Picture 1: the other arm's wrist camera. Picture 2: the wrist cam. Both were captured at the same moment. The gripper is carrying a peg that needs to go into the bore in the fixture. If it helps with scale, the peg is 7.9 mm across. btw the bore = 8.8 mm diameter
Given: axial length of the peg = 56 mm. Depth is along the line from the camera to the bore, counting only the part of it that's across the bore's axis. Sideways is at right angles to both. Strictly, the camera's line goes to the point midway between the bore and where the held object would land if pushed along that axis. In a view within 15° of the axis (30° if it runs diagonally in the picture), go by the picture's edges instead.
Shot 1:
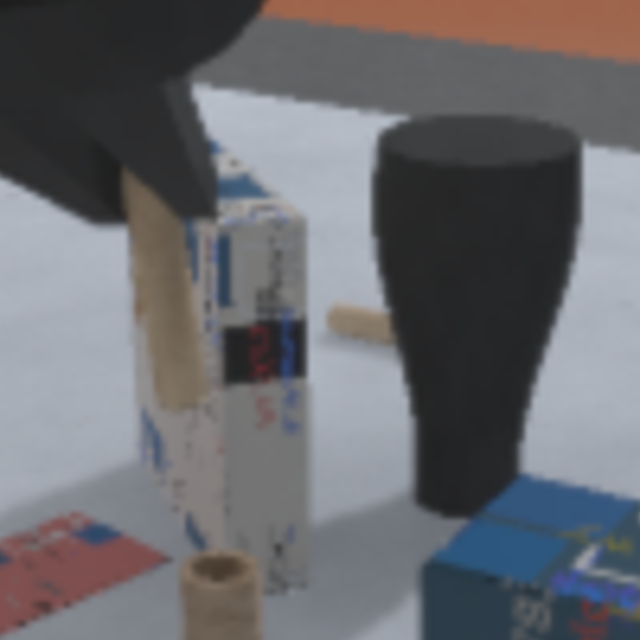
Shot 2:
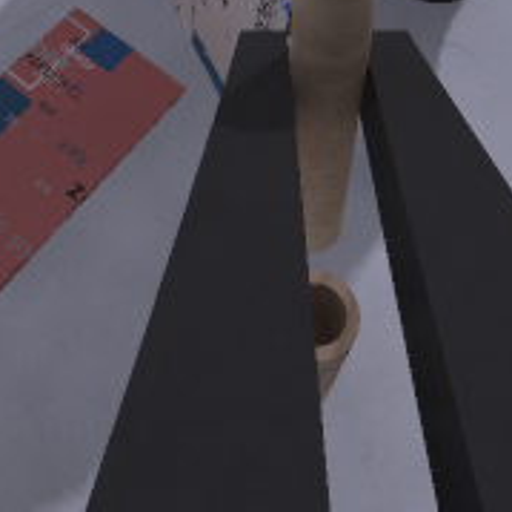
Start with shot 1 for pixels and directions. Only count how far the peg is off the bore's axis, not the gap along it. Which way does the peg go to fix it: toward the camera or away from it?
Toward the camera, 2 mm.

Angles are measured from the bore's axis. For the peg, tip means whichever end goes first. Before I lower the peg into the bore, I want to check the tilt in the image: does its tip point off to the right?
Yes

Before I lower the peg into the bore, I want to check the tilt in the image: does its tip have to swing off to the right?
No

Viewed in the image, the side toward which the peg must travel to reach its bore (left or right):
Right

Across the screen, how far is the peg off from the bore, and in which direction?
5 mm to the left
